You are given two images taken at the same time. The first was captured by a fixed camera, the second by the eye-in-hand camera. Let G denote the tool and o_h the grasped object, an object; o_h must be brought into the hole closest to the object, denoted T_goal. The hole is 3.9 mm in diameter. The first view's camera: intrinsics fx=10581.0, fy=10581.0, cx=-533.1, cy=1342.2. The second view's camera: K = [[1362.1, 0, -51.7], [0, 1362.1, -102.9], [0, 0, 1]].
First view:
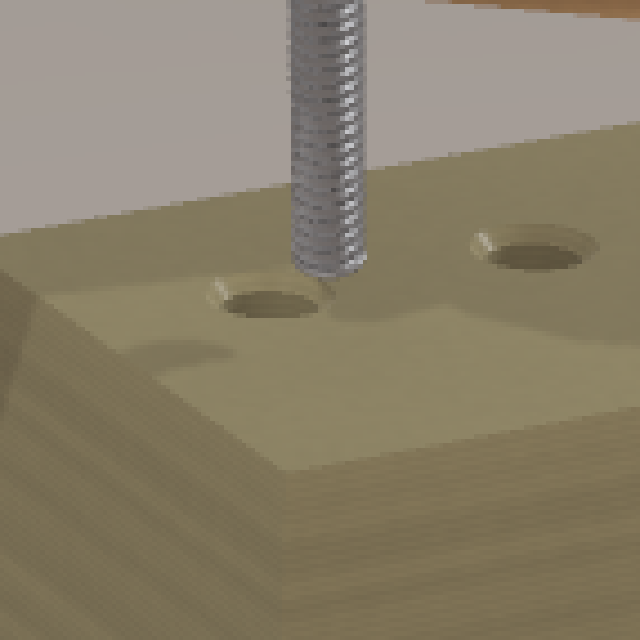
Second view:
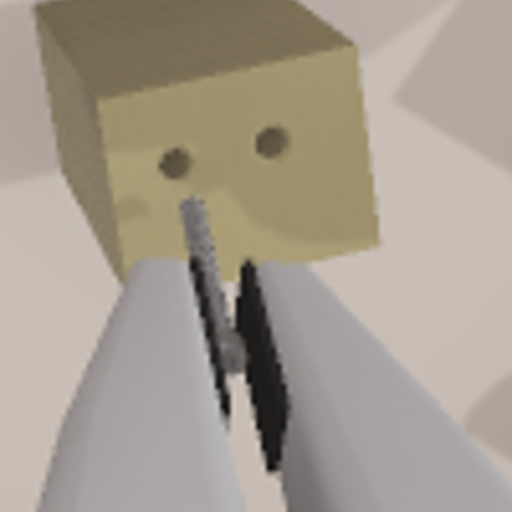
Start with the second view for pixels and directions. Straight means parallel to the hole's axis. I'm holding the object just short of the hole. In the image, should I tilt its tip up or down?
Down
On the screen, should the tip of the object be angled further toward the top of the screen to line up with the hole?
No
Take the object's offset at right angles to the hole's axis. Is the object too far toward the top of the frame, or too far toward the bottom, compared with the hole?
Too far toward the bottom
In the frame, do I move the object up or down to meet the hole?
up
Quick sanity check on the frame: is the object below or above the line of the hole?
Below
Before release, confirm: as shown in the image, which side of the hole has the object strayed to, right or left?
Right
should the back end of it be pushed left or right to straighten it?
right
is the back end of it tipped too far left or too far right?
left
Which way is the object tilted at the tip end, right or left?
Right
